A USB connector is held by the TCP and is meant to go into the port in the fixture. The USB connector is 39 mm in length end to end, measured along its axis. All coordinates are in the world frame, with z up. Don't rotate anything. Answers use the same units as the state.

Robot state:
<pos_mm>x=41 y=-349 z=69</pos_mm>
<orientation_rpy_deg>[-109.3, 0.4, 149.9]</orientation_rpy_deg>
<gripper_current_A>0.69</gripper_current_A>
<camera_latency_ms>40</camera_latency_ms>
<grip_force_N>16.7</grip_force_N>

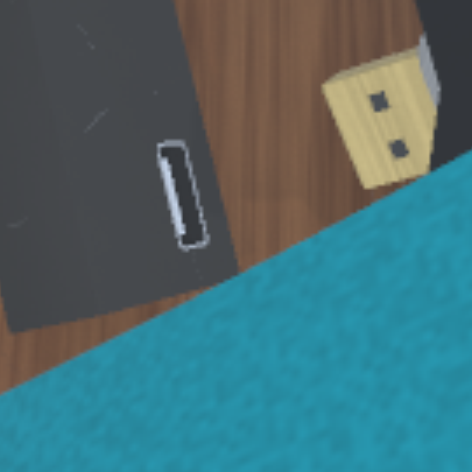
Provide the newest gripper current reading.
0.69 A
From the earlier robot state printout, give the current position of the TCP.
x=41 y=-349 z=69
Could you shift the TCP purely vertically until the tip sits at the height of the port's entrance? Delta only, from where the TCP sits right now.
x=0 y=0 z=-31
